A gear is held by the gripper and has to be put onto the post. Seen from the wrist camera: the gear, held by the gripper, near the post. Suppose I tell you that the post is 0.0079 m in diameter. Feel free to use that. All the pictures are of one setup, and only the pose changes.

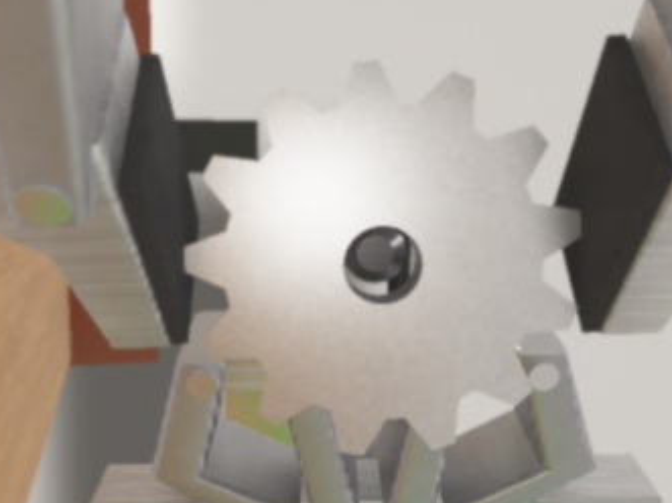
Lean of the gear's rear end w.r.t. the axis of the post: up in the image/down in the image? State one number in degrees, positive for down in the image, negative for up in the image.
0
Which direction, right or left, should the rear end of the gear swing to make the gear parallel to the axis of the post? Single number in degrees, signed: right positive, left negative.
0
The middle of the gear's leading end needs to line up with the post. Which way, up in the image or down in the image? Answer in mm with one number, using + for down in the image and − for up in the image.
0

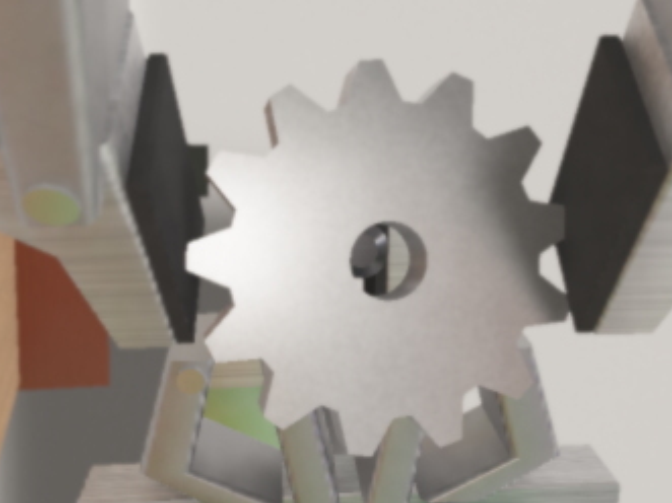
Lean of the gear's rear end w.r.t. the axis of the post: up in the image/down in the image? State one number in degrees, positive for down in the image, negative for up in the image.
-3
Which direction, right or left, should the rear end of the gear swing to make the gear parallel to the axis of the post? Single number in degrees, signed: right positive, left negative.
-6
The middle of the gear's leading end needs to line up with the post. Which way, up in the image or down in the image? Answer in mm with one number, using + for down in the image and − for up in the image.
0

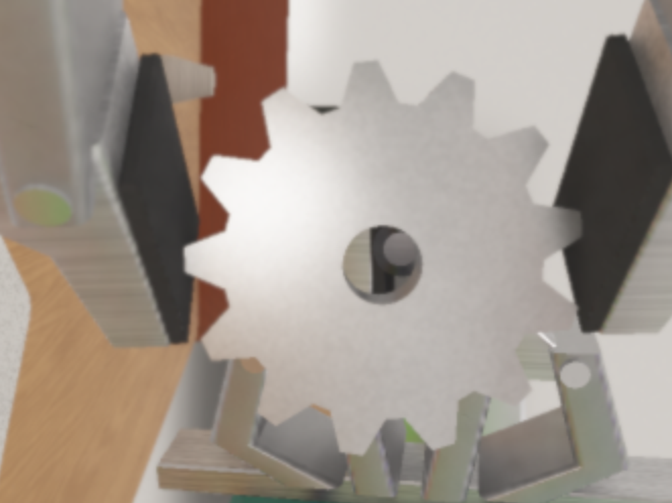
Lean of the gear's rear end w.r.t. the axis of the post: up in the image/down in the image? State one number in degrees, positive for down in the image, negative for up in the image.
0
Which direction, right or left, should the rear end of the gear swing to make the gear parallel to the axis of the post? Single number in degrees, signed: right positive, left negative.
-9
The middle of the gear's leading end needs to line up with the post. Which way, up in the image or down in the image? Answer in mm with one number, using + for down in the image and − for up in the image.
0

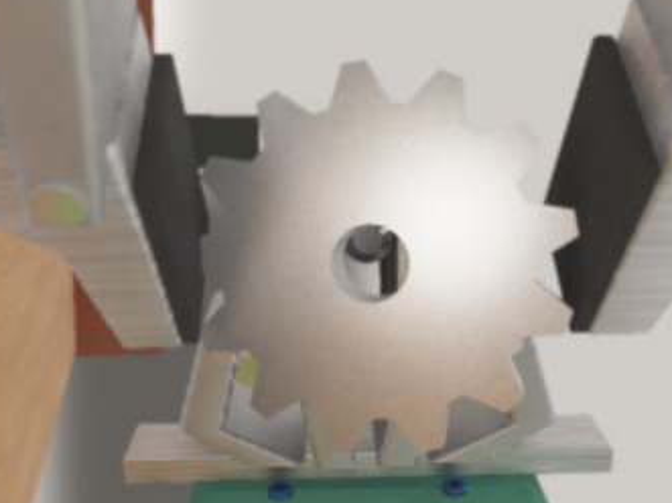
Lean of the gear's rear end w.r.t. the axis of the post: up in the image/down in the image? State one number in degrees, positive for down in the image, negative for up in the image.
-2
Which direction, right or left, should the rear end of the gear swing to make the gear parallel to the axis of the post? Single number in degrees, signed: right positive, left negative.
11
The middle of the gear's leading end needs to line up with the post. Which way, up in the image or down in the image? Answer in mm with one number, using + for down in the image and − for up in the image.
0

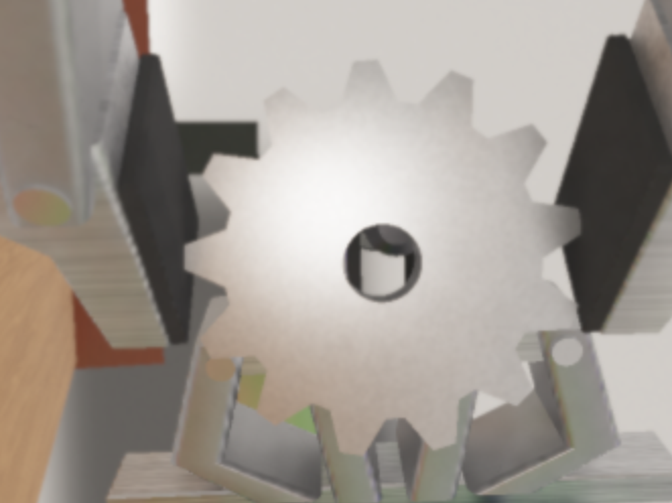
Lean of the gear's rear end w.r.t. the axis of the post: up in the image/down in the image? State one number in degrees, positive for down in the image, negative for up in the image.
-2
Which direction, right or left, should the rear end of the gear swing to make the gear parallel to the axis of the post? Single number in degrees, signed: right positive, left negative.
0
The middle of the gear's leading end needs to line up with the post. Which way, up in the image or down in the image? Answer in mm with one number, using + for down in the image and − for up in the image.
-4

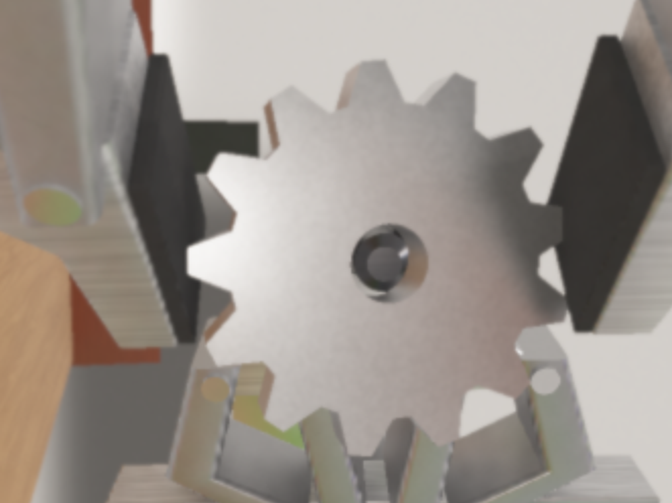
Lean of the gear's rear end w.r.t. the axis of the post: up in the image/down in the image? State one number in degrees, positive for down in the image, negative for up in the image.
-1
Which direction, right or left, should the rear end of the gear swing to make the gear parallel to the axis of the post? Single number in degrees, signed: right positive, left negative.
-11
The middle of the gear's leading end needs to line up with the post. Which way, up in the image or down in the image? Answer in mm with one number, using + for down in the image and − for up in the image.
2

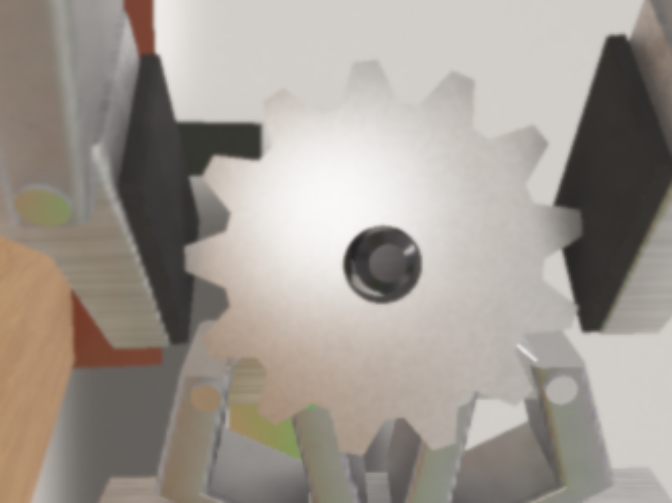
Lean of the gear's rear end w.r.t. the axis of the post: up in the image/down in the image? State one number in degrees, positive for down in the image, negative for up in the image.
0
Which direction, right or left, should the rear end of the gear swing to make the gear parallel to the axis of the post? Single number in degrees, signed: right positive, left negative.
1
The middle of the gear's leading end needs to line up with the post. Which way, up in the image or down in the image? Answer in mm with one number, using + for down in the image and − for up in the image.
1

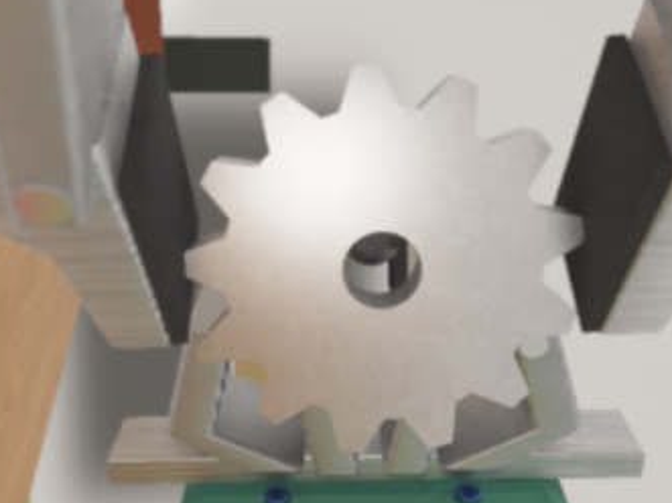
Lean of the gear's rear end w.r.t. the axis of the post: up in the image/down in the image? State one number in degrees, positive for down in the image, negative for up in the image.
0
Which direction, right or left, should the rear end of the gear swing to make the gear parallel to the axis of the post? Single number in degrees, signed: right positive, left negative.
0
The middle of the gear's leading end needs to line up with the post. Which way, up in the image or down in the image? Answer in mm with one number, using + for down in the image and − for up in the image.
0
